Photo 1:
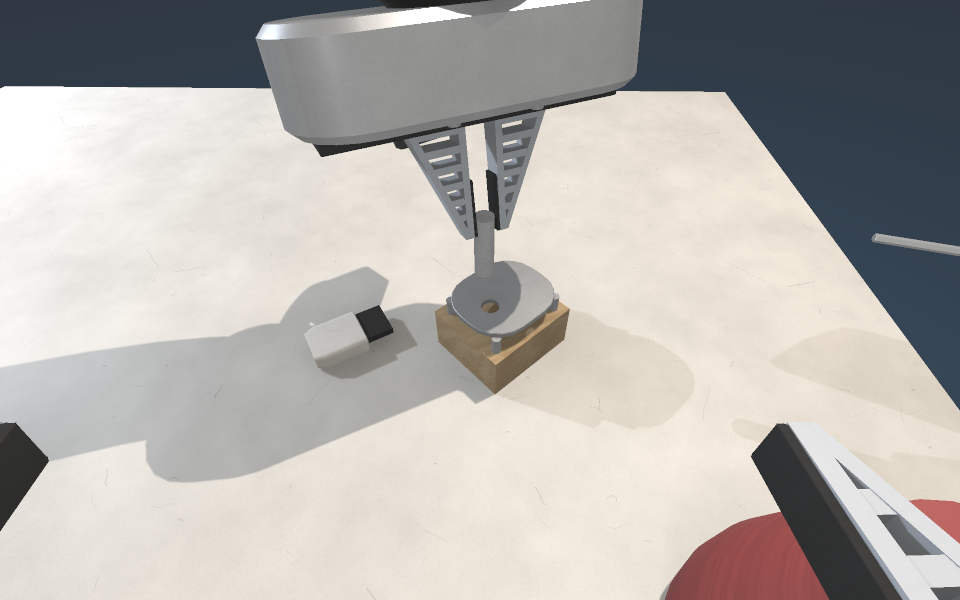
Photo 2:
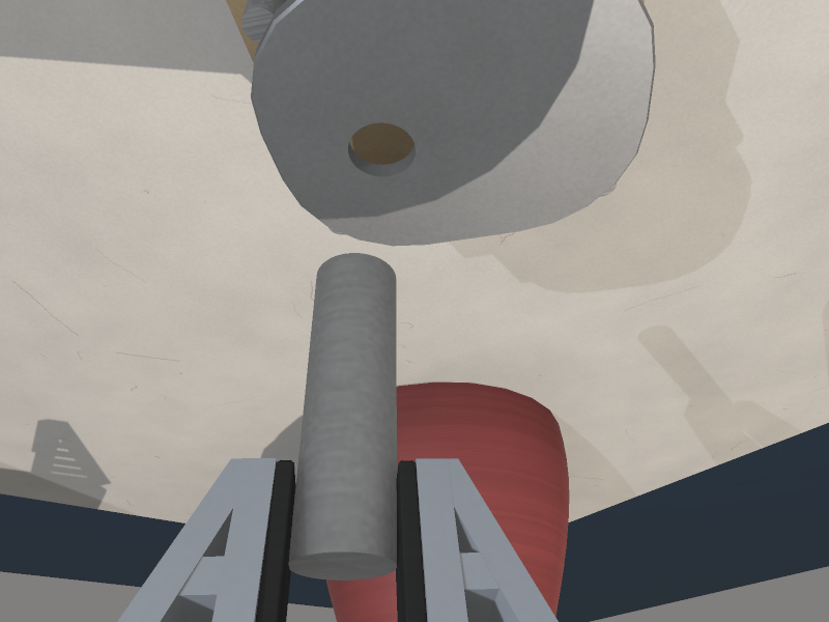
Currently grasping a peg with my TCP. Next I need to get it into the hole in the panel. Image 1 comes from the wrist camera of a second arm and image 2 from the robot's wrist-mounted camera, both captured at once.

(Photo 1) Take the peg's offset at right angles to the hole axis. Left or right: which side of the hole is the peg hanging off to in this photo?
left

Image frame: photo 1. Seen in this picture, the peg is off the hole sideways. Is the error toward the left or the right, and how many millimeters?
Toward the left, 3 mm
